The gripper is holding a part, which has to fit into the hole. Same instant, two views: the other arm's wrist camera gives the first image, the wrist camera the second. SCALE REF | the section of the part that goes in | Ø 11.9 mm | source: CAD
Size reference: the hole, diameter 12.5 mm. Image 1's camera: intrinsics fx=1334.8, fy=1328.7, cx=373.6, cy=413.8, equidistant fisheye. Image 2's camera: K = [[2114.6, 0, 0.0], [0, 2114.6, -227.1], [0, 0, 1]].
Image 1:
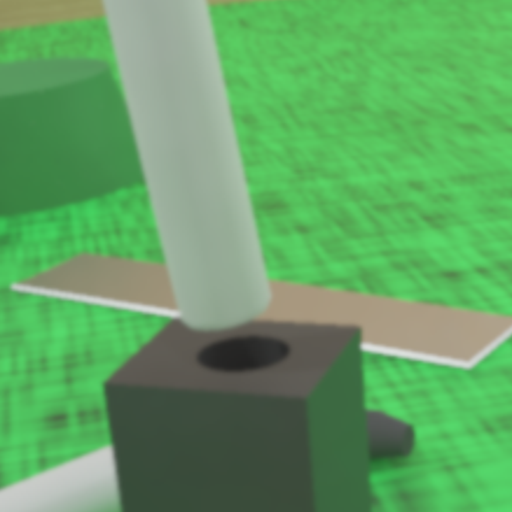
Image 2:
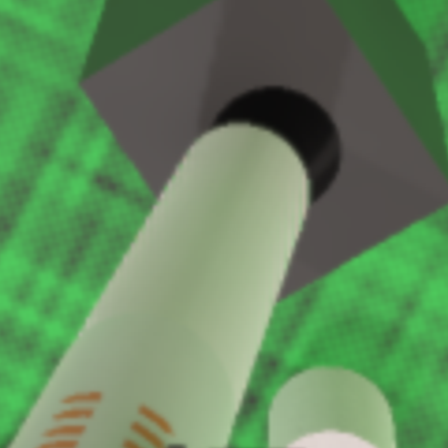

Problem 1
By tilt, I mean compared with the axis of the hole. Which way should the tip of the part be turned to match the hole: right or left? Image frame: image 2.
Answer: Left

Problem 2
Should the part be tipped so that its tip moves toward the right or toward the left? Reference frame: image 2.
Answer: Its tip should move toward the left.

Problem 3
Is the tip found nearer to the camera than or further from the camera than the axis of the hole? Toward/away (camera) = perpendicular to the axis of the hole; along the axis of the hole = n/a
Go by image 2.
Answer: further

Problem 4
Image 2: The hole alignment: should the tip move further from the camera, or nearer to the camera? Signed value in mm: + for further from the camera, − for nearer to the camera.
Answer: -1.2

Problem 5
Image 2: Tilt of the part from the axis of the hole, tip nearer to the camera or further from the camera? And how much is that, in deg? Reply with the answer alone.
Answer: further, 4°
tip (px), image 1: (227, 312)
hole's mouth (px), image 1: (243, 353)
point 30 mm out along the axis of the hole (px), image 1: (223, 132)
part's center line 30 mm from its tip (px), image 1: (174, 88)
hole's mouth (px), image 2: (274, 150)
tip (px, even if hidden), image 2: (243, 187)
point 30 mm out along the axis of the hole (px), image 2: (271, 276)
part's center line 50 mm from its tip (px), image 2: (151, 386)
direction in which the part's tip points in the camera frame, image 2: [0.24, -0.08, 0.97]
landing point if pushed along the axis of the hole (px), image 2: (245, 161)
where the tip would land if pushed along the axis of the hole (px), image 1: (231, 361)
